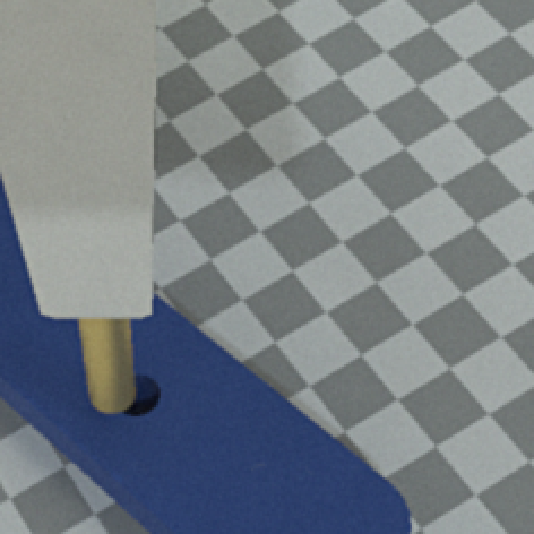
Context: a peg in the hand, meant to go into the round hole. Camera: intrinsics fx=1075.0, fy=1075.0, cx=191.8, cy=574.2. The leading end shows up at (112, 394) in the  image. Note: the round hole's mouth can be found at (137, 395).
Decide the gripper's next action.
Swing the peg's tail end 7° to the left and 4° nearer to the camera, pivoting on its leading end. Shift the peg 3.8 mm to the right and 0.8 mm further from the camera. Then push it straight in.

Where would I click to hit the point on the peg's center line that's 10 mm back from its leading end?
(108, 354)

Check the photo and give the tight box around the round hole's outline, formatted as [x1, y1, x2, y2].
[114, 374, 160, 416]

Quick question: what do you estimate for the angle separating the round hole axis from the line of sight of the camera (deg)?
32°

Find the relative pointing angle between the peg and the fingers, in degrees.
0°

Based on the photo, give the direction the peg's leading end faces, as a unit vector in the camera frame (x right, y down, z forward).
[0.00, 0.44, 0.90]

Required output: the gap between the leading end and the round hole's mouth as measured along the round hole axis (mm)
3.8 mm

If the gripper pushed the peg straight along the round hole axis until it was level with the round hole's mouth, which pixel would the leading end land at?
(116, 406)

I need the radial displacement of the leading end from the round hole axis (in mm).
3.9 mm
